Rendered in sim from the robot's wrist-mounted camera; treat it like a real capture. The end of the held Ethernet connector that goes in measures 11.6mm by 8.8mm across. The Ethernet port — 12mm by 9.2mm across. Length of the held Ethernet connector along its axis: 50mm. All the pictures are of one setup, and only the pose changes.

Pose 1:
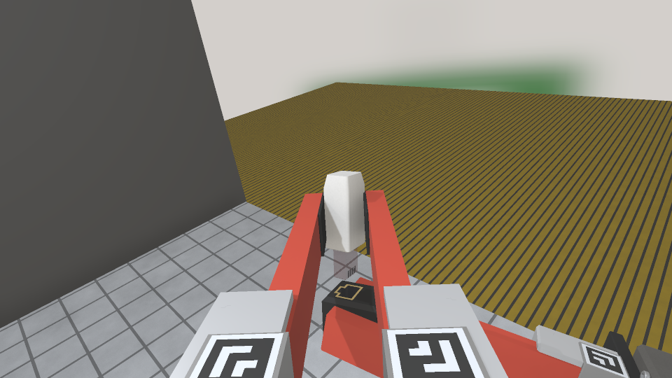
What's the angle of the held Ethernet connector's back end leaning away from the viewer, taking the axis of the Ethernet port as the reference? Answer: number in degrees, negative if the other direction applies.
1
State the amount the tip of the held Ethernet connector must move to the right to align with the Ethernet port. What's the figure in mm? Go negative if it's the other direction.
1.5
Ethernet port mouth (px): (349, 291)

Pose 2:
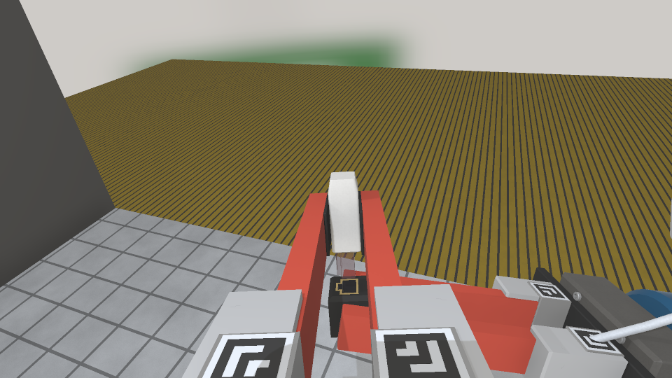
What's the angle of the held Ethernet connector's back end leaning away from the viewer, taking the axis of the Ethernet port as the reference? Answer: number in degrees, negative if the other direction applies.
0
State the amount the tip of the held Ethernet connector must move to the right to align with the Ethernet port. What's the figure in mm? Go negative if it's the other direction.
0.0
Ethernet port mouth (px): (349, 286)
